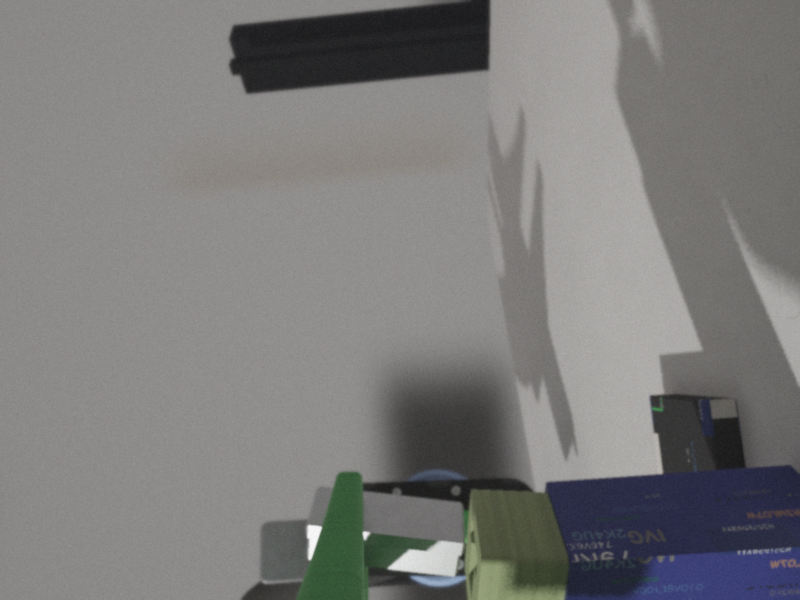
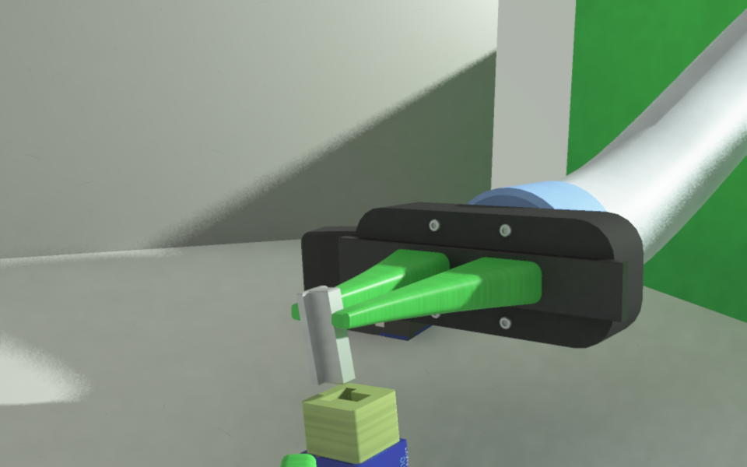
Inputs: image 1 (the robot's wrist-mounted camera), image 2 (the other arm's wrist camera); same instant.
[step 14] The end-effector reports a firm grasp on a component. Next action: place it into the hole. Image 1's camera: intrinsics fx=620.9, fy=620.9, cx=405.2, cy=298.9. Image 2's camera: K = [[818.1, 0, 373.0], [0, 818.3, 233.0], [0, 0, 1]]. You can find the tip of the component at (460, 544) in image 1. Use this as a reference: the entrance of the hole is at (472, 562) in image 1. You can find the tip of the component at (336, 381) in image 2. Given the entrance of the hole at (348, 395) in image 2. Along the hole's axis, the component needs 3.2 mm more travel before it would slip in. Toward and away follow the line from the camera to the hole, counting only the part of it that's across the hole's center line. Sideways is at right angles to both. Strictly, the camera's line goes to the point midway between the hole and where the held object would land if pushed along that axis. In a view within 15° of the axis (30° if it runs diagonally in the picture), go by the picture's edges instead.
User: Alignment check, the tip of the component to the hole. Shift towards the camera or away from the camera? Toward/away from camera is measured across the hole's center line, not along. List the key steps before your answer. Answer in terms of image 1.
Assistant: Image 1: tip at (460, 544), hole at (472, 562)
Image 2: tip at (336, 381), hole at (348, 395)
Let g be the gap along the axis, d the offset away from image 1's camera, and s the offset downward in image 1
s ≈ -3.4 mm
In image 1 it looks 2.4 mm out along the axis: 0.99 g + 0.11 d = 2.4
In image 2 it looks 5.0 mm out along the axis: 0.95 g - 0.3 d = 5.0
Solving: g = 3.2 mm, d = -6.7 mm
Answer: Away
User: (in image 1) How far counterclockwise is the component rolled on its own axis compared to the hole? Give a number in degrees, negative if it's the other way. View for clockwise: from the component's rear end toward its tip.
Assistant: -3
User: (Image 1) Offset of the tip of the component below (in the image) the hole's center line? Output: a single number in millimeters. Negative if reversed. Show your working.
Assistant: Tip at (460, 544), hole at (472, 562)
Gap along the axis ≈ 3.2 mm
Pushed straight in, it lands at (475, 545)
Its miss has a component of 17.4 px up in the image
Scale that way ≈ 5.11 px/mm
Offset = 17.4 / 5.11 = 3.4 mm
Answer: -3.4
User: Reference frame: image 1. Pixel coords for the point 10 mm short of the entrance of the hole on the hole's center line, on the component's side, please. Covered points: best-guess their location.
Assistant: (425, 560)
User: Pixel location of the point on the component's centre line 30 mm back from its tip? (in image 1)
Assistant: (316, 528)
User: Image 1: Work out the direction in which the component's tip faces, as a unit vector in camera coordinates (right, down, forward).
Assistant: [0.99, 0.11, 0.00]
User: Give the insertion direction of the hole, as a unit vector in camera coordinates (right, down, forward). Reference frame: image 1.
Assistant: [1.00, 0.04, 0.00]
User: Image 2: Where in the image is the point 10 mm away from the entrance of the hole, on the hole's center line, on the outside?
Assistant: (345, 365)
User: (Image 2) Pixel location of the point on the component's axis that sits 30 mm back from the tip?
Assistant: (321, 293)
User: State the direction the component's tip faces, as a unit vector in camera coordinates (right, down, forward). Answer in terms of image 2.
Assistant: [0.16, 0.98, 0.09]
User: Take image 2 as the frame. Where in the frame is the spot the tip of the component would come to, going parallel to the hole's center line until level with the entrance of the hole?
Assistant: (337, 390)
